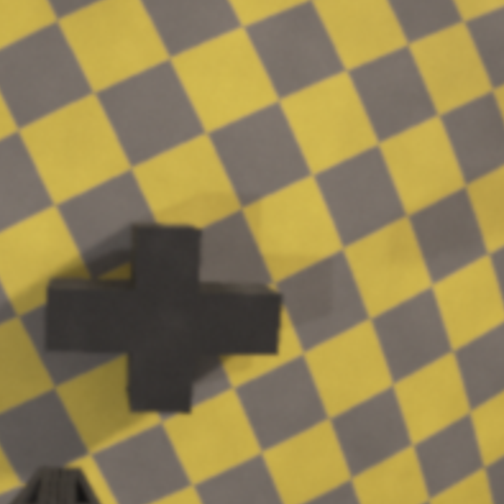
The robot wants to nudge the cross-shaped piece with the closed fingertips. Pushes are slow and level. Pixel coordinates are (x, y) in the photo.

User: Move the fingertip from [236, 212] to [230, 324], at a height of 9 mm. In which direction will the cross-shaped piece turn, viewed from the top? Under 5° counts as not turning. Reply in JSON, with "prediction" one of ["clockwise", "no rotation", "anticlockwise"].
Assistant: {"prediction": "clockwise"}

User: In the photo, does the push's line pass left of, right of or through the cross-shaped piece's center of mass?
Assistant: Right of it

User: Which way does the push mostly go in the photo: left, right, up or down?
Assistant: down
